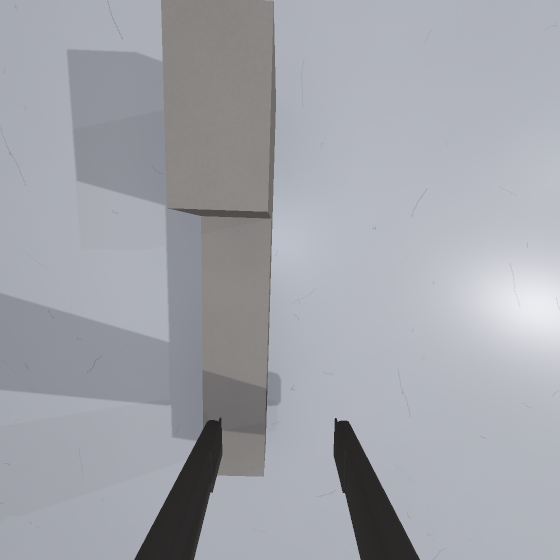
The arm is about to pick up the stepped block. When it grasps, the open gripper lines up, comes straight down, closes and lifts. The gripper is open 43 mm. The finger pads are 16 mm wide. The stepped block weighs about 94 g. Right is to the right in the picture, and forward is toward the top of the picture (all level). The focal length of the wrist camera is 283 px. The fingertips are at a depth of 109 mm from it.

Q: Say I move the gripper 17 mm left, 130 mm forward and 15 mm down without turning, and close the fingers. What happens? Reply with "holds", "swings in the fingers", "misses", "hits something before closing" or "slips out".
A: holds

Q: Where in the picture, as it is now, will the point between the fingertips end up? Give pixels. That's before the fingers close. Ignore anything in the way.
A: (230, 84)

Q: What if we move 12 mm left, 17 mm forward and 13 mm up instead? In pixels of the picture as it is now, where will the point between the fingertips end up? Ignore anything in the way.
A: (241, 416)

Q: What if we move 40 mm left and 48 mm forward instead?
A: (166, 314)
